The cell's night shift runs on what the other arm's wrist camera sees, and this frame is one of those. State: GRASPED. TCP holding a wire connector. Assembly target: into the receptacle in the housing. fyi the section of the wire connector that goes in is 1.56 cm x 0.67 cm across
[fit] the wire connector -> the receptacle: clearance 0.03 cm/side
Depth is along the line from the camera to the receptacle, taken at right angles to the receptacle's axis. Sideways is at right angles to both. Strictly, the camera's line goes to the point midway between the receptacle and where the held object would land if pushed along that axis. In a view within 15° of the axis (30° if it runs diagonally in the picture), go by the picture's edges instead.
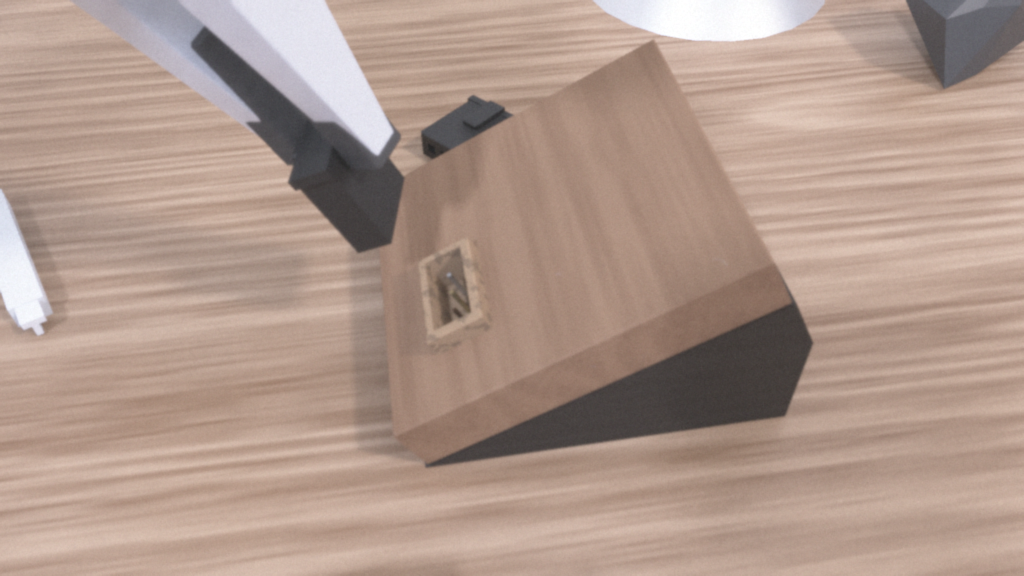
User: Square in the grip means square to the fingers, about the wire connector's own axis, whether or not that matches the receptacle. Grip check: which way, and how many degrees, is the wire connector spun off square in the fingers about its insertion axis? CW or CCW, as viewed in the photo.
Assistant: CCW 25°
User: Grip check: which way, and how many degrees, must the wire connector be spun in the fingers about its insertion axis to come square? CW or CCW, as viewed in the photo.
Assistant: CW 25°
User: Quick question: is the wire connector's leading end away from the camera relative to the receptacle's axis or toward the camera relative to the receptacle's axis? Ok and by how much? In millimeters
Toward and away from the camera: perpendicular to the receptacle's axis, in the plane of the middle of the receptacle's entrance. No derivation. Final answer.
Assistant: Away, 12.8 mm
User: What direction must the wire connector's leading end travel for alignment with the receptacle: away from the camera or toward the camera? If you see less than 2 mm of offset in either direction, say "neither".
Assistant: Toward
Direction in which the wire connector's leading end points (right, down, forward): [0.43, 0.58, 0.69]
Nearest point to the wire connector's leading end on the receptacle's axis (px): (412, 249)
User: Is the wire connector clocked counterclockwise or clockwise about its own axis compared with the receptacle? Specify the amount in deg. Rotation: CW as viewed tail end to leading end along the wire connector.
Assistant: Clockwise, 14 deg
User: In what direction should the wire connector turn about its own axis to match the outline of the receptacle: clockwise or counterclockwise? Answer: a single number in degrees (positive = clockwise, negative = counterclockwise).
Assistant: -14
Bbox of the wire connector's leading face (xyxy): [359, 178, 405, 254]
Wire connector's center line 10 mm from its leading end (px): (350, 177)
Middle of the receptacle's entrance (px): (447, 286)
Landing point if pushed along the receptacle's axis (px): (417, 252)
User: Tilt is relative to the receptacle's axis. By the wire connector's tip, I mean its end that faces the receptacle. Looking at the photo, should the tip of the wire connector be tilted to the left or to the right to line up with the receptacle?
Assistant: To the right.
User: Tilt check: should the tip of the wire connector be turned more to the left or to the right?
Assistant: right
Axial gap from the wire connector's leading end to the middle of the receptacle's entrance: 11.0 mm
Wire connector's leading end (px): (382, 215)
